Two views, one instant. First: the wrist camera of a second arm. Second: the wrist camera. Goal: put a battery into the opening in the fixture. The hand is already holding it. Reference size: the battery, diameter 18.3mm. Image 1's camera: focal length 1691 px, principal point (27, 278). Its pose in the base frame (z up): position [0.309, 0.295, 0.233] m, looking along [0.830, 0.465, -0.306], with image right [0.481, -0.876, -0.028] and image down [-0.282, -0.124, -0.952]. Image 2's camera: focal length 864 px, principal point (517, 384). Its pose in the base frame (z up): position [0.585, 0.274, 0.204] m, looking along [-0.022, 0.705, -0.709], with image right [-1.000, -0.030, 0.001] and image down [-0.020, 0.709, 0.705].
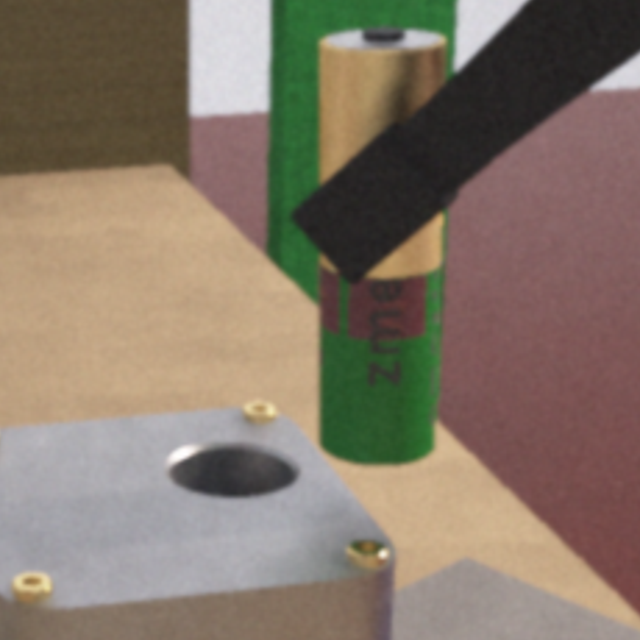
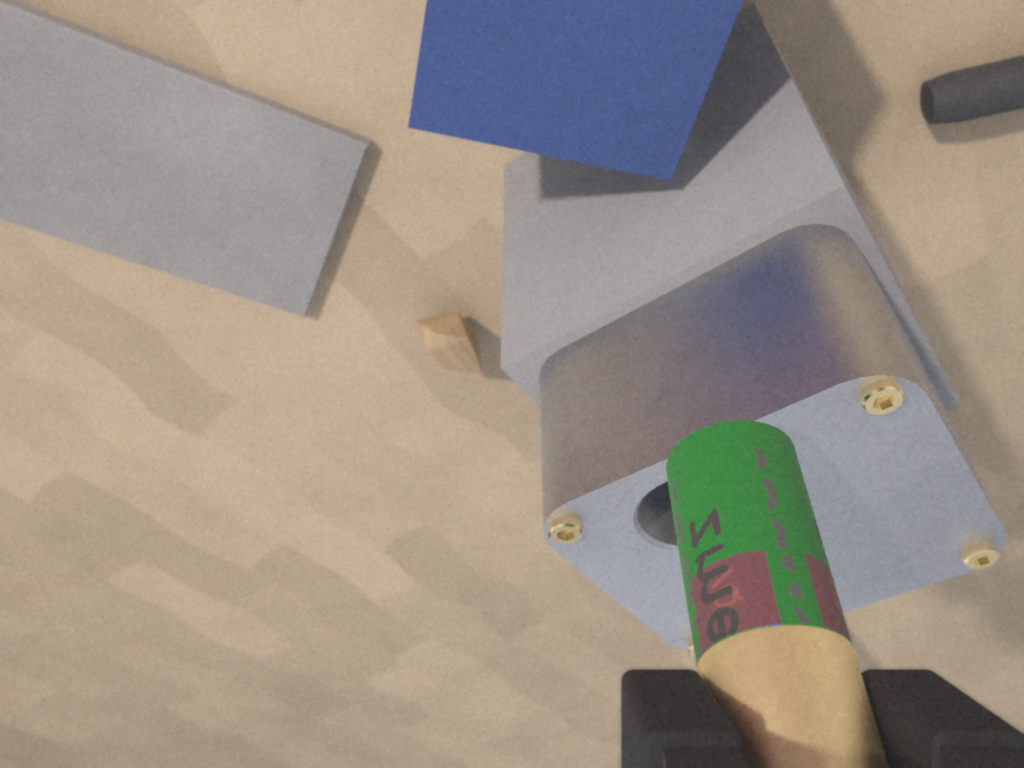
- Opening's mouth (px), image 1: (231, 468)
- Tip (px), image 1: (376, 445)
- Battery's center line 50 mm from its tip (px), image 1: (381, 138)
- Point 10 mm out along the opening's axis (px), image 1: (232, 413)
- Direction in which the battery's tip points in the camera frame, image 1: [0.05, 0.95, 0.30]
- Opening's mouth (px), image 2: (699, 515)
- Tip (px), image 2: (729, 460)
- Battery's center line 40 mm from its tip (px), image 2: (791, 740)
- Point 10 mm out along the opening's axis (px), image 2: (709, 565)
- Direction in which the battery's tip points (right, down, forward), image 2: [0.00, -0.72, 0.70]
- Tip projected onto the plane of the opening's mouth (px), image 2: (720, 418)
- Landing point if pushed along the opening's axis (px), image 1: (374, 492)
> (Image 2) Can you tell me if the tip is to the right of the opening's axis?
Yes
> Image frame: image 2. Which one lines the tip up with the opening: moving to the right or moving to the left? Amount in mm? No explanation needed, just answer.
Left, 6.1 mm
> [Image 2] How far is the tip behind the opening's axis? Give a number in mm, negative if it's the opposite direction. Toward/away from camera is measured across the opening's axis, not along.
-23.4
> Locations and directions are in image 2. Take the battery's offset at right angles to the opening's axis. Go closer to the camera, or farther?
Farther.
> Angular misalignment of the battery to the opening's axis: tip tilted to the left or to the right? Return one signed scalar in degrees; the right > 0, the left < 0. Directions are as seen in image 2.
0
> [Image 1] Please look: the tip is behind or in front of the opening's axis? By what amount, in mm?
In front, 6.8 mm
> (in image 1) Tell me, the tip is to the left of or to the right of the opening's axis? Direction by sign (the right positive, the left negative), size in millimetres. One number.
23.2
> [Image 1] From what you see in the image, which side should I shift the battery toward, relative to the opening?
The left
